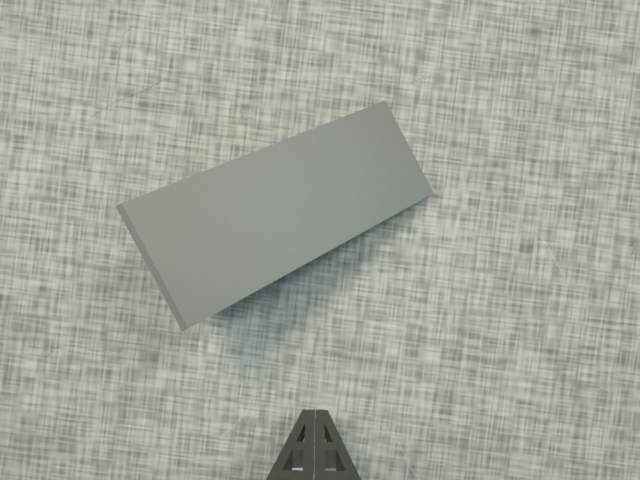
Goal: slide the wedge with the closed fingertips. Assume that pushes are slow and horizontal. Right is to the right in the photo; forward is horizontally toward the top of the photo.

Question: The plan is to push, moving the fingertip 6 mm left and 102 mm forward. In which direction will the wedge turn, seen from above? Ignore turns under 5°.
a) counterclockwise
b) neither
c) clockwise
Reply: a

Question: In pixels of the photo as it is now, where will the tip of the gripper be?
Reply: (299, 143)

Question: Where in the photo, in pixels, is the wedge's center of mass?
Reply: (266, 218)
